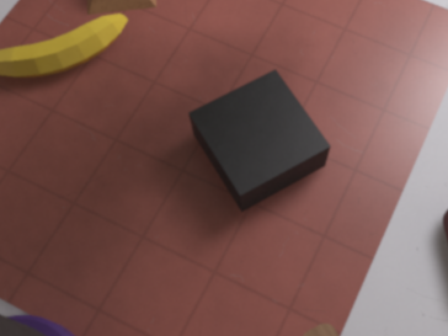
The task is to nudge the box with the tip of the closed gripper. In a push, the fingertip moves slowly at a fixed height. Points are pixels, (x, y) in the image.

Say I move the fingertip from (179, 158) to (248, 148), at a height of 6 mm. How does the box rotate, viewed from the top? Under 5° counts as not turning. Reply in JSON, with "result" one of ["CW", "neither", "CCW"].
{"result": "neither"}
